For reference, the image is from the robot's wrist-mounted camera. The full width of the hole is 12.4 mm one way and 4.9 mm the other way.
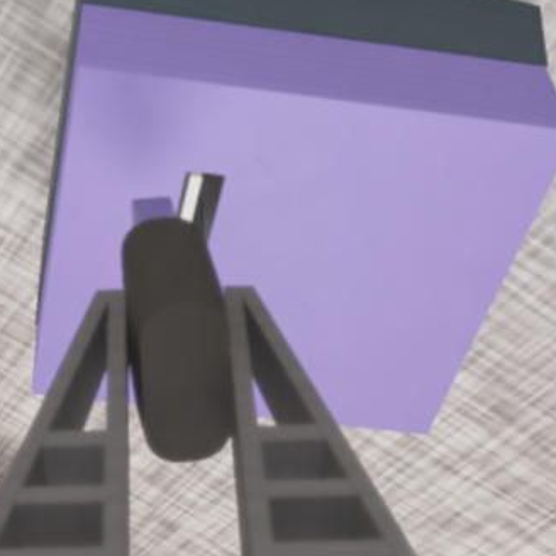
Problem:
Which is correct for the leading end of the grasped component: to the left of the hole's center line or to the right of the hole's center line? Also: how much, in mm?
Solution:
Left, 5.4 mm
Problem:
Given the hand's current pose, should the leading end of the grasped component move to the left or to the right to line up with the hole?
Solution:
Right
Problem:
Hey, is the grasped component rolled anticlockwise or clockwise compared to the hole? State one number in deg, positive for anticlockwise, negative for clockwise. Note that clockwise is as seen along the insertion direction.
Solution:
11
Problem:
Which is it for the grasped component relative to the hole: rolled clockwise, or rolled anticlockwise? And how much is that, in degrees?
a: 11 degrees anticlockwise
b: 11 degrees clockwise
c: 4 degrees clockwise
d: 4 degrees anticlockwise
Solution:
a
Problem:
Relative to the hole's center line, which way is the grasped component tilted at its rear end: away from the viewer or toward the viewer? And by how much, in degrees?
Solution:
Toward, 14 degrees
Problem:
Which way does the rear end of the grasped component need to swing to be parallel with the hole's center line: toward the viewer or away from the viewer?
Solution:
Away
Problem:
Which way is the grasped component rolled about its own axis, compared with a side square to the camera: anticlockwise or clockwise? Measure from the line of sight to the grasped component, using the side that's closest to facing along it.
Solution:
Clockwise
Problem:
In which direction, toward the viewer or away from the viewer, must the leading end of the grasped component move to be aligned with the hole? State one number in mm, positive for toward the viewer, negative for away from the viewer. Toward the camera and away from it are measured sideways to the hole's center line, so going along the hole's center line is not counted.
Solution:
-4.6
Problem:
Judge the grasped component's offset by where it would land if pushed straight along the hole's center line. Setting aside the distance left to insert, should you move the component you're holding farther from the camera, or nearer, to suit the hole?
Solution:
Farther
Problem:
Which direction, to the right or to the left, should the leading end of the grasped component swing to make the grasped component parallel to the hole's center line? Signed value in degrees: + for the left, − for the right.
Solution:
-6
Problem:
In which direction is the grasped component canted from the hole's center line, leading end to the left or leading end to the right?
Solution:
Left
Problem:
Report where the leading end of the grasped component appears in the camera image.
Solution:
[152, 244]
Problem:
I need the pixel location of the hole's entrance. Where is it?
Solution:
[196, 212]
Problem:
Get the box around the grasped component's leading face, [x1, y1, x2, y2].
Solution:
[130, 195, 173, 291]
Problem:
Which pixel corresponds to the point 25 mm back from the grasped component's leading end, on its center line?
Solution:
[180, 361]
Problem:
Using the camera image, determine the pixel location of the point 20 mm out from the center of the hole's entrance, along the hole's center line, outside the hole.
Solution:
[204, 326]
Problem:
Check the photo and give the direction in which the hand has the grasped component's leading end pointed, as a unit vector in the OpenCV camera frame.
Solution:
[-0.09, -0.44, 0.89]
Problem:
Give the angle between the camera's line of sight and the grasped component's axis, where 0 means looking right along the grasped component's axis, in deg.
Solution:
27 degrees
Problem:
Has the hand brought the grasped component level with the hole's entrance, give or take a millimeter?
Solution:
No
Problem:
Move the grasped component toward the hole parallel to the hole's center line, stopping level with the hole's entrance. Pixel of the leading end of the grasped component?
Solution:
[151, 184]
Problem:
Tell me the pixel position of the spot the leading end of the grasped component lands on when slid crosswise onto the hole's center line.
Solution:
[200, 272]
